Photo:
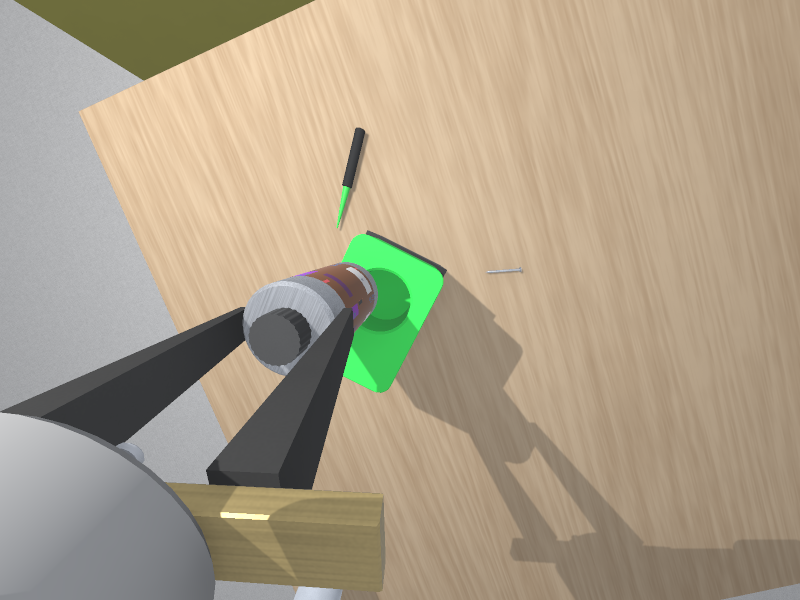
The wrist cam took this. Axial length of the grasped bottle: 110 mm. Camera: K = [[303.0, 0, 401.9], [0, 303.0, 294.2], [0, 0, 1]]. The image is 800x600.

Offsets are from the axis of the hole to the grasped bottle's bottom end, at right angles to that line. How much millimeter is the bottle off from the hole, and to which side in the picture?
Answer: 24.5 mm to the left
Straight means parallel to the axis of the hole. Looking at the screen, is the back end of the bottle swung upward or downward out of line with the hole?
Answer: downward
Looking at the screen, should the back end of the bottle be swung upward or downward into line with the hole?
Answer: upward
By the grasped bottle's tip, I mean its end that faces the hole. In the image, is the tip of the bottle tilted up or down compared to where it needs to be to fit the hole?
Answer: up
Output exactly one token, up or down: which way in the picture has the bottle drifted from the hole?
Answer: up
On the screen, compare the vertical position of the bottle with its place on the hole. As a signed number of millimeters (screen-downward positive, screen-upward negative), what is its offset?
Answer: -7.8 mm
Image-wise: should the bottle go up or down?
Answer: Down
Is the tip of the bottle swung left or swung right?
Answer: It's swung right.
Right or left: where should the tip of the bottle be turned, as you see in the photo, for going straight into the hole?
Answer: left
